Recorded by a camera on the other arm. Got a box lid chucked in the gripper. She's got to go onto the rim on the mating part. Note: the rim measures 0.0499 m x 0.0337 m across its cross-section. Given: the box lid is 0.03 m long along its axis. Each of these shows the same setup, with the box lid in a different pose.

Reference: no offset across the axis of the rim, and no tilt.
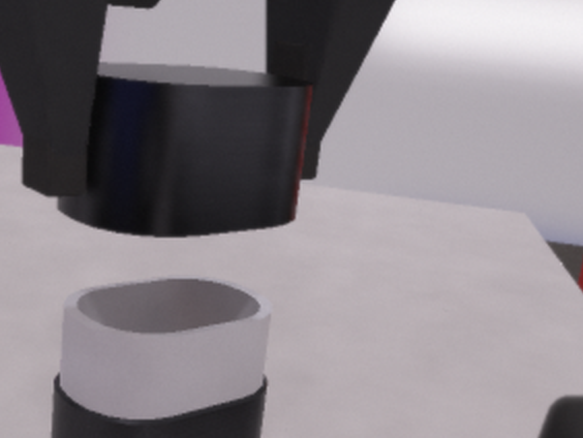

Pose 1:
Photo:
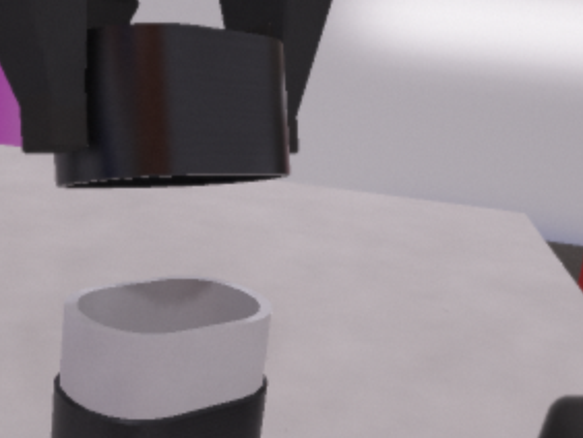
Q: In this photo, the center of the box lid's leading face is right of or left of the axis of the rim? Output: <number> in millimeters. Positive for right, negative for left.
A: -1.2
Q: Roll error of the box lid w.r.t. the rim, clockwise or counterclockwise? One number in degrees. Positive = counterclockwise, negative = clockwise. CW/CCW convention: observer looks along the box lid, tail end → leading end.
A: 5
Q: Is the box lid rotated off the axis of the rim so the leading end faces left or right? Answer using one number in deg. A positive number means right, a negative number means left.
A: 9
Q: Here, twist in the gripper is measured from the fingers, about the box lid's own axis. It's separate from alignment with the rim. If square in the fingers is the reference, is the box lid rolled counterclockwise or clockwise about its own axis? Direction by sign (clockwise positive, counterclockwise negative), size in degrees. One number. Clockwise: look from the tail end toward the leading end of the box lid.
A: 0

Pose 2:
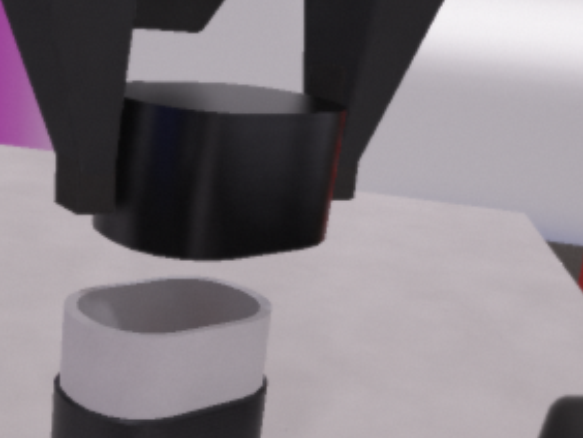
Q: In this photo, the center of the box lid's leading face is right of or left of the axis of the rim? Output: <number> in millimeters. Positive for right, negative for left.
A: 7.5
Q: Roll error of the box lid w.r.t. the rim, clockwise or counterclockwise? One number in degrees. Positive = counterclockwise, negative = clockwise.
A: 1
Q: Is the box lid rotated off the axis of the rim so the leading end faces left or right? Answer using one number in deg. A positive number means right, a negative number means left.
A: -1
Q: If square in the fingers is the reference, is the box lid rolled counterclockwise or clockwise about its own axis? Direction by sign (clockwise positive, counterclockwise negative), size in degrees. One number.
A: -7

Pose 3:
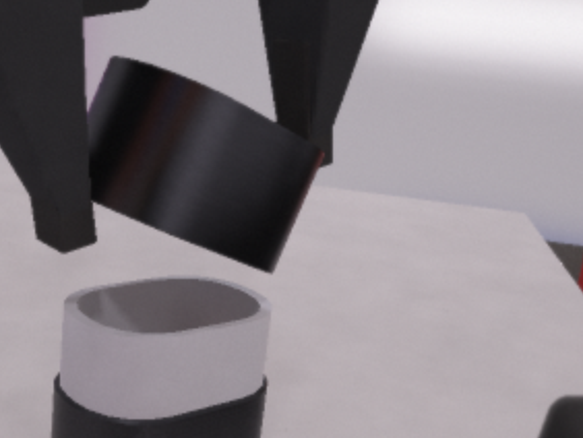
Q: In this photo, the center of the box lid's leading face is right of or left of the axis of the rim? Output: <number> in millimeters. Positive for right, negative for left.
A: -2.1
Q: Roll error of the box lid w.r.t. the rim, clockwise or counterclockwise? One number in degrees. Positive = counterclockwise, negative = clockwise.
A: 0
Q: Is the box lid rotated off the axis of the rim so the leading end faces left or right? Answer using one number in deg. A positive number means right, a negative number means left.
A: -18
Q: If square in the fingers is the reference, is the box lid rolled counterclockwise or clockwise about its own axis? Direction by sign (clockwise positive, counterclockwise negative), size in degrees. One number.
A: 0

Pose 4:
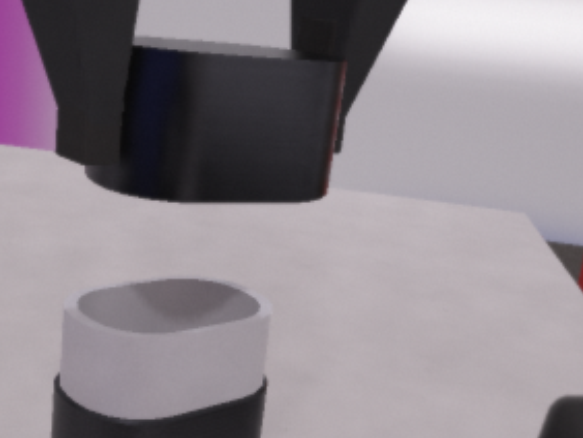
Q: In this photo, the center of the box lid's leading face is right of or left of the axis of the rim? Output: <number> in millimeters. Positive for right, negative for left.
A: 5.7
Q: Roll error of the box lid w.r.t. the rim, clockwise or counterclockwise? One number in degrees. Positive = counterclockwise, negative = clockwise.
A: -14
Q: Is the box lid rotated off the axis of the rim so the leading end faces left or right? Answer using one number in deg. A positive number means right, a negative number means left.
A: -1
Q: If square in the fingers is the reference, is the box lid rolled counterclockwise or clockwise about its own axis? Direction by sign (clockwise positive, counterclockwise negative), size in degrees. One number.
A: 14

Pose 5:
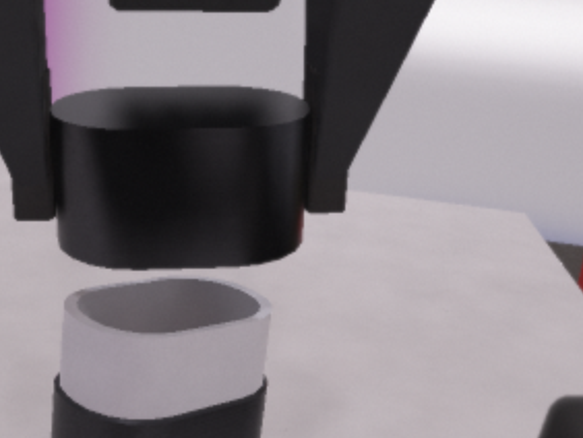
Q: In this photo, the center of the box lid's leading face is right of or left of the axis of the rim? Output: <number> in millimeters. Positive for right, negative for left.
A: 0.7
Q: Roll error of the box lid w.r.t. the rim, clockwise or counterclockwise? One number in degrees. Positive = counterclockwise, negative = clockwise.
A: -32
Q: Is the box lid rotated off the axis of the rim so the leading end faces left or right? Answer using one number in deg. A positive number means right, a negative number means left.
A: 5
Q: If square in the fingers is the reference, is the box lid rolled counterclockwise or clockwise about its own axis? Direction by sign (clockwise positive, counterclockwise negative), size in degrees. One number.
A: 0
